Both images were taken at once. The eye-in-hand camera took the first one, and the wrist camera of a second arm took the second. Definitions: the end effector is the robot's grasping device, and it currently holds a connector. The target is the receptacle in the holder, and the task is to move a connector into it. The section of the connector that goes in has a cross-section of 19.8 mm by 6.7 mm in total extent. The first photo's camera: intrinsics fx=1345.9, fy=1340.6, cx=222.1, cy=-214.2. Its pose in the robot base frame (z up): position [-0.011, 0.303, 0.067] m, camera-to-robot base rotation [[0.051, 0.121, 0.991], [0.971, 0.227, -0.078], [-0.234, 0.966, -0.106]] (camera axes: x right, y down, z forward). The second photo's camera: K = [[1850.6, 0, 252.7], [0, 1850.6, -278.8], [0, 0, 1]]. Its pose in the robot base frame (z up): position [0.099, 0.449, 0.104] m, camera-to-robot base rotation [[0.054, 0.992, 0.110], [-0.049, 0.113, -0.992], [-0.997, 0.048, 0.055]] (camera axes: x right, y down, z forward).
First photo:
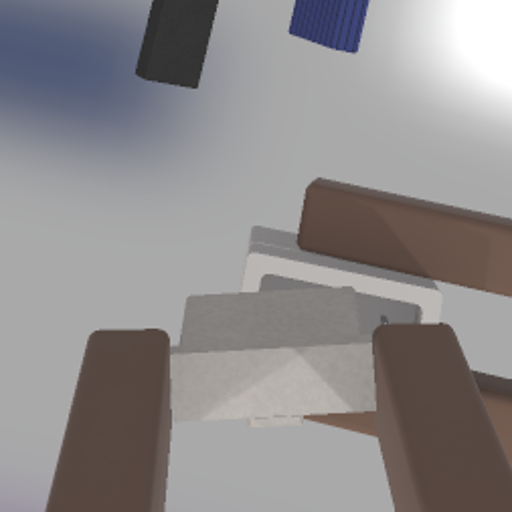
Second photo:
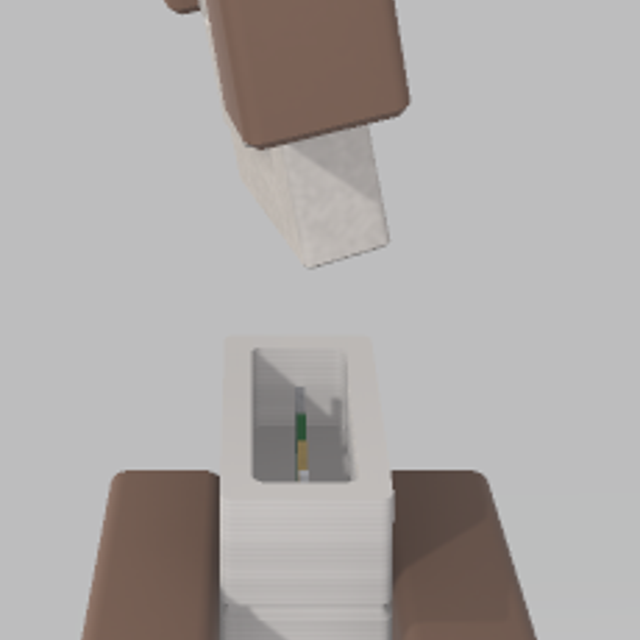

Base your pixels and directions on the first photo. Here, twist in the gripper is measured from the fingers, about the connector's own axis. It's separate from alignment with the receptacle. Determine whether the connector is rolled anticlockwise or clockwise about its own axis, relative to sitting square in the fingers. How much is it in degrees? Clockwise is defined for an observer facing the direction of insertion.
3 degrees anticlockwise
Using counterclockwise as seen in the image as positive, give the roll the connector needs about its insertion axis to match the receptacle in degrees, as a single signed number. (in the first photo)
-15
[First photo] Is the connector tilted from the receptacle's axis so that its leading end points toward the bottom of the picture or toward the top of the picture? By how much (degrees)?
11 degrees up
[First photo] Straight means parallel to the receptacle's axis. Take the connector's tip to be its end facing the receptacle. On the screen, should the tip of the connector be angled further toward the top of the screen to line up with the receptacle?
No
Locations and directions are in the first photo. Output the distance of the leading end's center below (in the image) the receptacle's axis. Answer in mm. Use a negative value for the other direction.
-2.5
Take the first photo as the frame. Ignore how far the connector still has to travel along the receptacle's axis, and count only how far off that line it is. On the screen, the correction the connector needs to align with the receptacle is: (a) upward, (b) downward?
(b) downward
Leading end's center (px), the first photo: (272, 318)
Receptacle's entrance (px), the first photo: (337, 319)
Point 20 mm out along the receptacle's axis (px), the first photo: (345, 358)
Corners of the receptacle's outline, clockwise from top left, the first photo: (262, 272), (423, 305), (413, 367), (251, 332)
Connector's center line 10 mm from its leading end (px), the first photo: (272, 356)
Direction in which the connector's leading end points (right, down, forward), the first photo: [0.03, -0.02, 1.00]
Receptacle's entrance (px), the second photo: (301, 409)
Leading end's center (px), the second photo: (311, 210)
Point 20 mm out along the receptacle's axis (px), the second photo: (302, 146)
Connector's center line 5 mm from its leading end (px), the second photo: (299, 150)
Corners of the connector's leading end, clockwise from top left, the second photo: (239, 179), (315, 157), (393, 246), (306, 272)
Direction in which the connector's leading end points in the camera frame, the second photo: [0.19, 0.97, 0.15]
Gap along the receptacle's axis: 11.9 mm
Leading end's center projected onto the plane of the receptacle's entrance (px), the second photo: (311, 357)
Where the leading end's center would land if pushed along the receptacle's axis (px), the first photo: (272, 297)
